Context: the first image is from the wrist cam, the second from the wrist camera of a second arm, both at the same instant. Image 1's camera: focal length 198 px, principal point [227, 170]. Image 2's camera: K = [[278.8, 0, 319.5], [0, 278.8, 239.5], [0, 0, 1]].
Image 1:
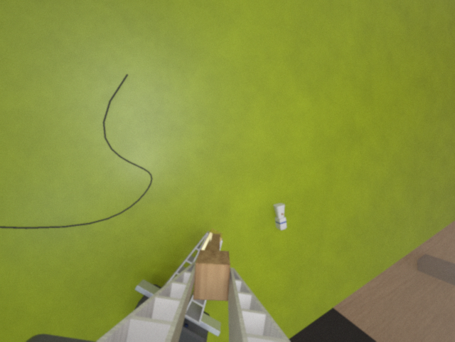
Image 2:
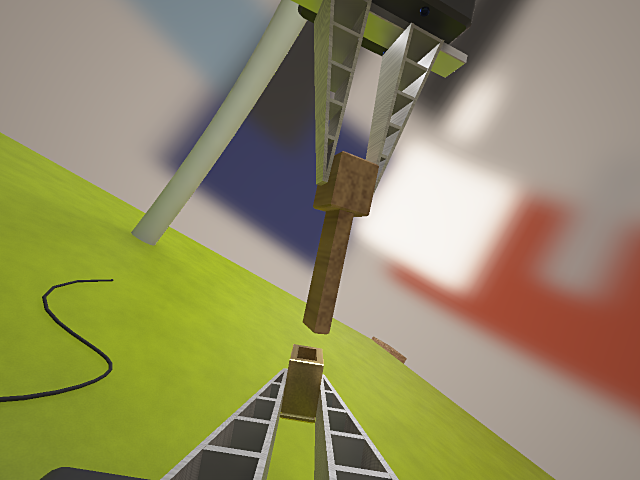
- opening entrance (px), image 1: [211, 244]
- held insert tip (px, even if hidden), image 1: [215, 240]
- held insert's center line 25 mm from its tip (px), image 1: [215, 247]
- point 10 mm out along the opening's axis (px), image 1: [210, 246]
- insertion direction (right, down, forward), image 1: [0.00, 0.10, 0.99]
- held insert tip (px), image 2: [315, 329]
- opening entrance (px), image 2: [307, 353]
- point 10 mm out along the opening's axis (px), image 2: [310, 334]
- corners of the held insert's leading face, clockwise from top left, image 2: [304, 324], [315, 325], [326, 334], [314, 333]
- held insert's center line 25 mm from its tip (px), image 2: [324, 285]
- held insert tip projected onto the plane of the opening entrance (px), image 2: [311, 348]
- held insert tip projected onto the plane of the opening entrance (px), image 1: [216, 238]
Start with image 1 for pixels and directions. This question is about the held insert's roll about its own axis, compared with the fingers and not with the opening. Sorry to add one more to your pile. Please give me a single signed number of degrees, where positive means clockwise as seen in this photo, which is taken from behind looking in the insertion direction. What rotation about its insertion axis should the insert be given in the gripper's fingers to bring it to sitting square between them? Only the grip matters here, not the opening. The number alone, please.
6
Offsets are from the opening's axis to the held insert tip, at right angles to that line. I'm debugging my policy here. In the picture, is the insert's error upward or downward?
Upward
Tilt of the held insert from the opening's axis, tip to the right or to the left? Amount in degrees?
left, 2°
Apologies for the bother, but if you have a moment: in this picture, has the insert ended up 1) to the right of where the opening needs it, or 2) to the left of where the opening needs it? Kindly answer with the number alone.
1
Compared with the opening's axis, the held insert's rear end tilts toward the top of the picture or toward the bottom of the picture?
down
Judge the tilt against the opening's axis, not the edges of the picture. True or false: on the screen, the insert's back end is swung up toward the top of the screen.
False
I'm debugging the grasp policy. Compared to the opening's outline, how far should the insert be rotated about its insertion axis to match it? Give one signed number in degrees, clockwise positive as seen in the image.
24°
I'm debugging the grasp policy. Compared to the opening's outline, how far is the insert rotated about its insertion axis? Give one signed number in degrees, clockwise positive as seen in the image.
-24°
